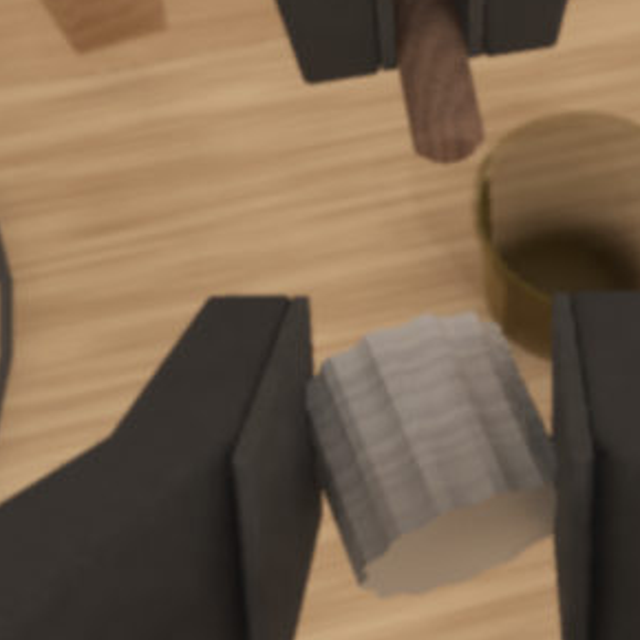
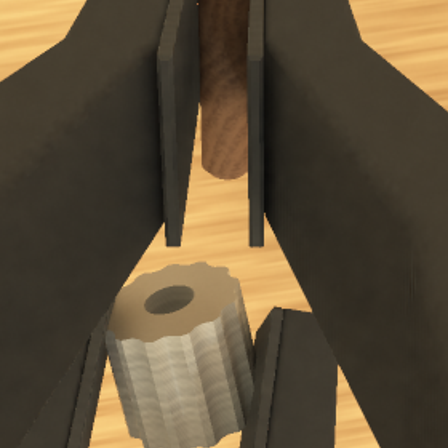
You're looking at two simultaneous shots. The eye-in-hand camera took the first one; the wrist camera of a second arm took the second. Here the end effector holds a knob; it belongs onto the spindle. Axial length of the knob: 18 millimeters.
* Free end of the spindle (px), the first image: [451, 151]
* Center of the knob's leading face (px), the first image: [399, 375]
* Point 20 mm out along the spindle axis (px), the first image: [488, 329]
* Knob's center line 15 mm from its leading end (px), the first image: [456, 511]
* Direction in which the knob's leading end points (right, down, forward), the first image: [-0.38, -0.84, 0.40]
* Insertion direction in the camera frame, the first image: [-0.19, -0.91, 0.36]
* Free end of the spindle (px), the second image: [228, 171]
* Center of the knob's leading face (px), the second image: [169, 299]
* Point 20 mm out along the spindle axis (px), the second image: [229, 293]
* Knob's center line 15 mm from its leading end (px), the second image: [190, 386]
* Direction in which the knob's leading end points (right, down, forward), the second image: [-0.19, -0.95, -0.23]
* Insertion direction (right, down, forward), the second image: [0.00, -0.95, -0.30]
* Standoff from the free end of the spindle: 0.0223 m
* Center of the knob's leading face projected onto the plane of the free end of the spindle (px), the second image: [164, 164]
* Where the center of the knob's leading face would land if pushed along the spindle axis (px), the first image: [363, 175]
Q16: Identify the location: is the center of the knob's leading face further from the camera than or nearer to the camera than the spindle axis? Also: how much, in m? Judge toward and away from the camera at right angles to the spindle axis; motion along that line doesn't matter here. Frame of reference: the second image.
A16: Further, 0.0027 m
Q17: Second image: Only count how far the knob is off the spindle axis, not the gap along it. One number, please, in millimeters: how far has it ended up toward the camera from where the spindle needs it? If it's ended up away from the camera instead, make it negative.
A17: -2.7 mm
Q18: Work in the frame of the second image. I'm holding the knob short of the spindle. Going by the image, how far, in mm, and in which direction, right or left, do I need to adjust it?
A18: 8.9 mm, right
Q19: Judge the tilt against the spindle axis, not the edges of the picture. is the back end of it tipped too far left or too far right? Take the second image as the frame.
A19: right
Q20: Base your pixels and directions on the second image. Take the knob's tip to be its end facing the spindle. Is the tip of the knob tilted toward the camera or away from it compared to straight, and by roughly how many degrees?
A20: Away from the camera, 5°
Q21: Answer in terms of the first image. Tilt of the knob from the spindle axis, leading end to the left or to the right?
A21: Left
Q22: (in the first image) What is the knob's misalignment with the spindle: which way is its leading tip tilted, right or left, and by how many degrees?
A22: Left, 11 degrees
